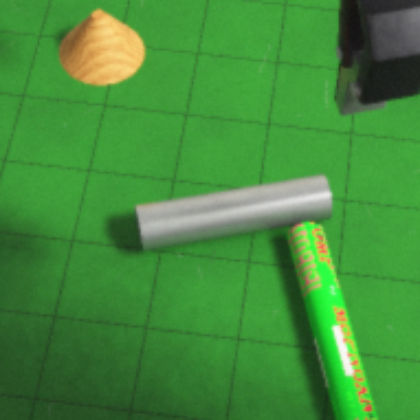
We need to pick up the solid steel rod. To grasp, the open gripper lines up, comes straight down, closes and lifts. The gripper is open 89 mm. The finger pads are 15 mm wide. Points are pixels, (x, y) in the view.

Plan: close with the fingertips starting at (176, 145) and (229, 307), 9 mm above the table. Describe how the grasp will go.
It's held firmly, and lifts cleanly.
